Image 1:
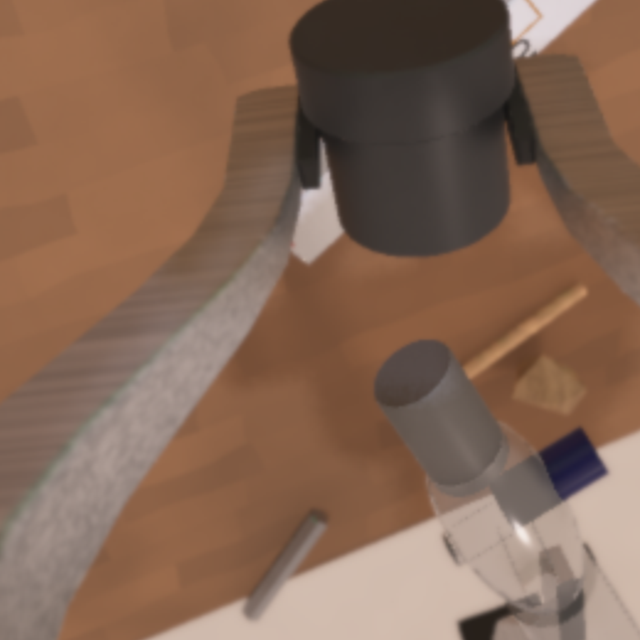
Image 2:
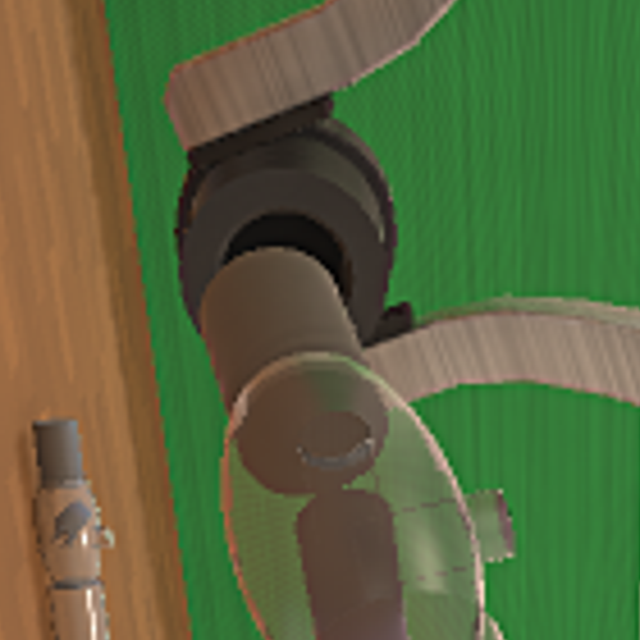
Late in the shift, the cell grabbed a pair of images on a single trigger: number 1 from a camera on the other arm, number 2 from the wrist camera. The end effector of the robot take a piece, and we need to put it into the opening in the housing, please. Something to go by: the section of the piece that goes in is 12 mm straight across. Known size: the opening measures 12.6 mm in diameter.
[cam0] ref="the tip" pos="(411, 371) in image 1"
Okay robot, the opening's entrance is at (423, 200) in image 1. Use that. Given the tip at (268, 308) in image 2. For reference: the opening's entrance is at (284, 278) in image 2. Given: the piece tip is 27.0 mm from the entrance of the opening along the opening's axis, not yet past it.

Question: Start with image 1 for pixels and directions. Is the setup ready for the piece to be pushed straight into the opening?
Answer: No. Swing the piece's tail end 20 deg to the left and 6 deg away from the viewer, pivoting on its tip. Move the piece 5 mm to the right and 1 mm away from the viewer. Then slide it straight in.
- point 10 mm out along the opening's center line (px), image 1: (432, 264)
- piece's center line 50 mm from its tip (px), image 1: (563, 598)
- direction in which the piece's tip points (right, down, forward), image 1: [-0.48, -0.80, -0.35]
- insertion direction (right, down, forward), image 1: [-0.14, -0.86, -0.48]
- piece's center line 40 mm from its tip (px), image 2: (382, 629)
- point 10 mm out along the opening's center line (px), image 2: (282, 307)
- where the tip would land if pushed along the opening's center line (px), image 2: (274, 228)
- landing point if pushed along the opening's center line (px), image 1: (383, 210)
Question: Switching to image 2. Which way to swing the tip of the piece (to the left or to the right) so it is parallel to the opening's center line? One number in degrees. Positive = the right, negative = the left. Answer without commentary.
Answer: 12
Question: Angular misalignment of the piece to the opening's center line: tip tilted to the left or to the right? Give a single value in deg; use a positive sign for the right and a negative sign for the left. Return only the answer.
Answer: -12
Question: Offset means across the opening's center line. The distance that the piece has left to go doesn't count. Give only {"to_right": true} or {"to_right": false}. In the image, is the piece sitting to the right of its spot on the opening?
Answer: {"to_right": false}
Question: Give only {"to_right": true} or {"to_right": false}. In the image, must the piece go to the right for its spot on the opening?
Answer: {"to_right": true}
